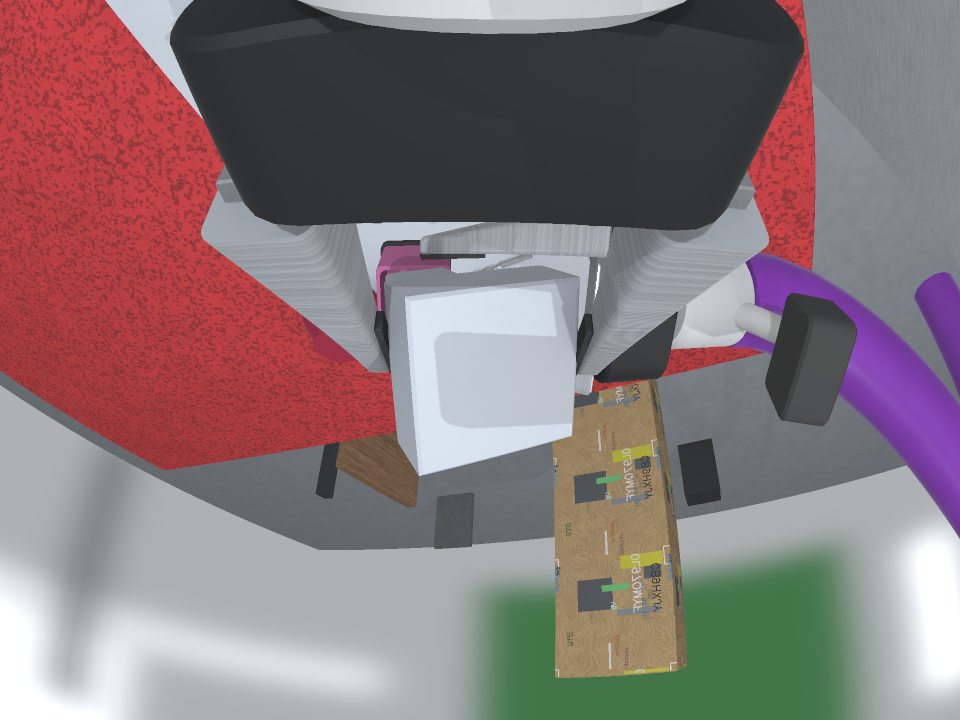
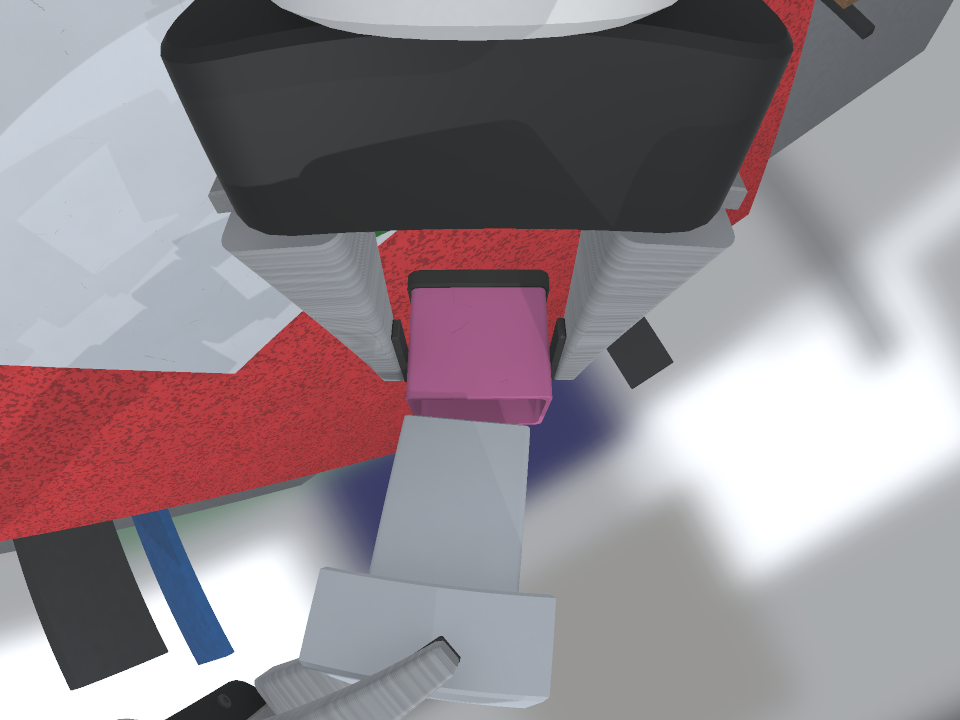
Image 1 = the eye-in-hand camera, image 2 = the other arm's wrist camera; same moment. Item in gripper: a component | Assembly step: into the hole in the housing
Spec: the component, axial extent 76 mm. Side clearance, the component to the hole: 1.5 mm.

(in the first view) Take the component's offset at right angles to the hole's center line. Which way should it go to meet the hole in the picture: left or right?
Left
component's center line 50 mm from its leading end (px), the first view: (465, 349)
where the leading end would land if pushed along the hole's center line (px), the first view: (418, 306)
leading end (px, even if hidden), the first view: (417, 314)
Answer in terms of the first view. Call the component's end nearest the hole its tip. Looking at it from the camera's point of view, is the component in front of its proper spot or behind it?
front
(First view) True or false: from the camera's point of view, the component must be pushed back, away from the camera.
True
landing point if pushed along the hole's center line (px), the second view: (467, 411)
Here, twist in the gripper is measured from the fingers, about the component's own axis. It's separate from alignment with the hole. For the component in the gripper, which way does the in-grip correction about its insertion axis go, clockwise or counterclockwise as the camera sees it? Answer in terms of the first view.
clockwise
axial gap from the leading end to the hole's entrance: 0.010 m
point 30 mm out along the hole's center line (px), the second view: (480, 507)
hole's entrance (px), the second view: (479, 412)
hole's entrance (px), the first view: (414, 314)
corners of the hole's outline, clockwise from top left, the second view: (411, 399), (547, 398), (537, 423), (421, 424)
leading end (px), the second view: (467, 441)
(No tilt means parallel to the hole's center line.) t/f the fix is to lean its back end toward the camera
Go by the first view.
false
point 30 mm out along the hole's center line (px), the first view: (412, 343)
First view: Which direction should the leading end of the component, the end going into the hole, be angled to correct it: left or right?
right
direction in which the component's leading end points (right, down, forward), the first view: [-0.42, -0.31, 0.86]
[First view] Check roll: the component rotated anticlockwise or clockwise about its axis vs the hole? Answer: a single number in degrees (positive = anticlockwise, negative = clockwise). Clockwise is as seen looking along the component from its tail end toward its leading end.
+1
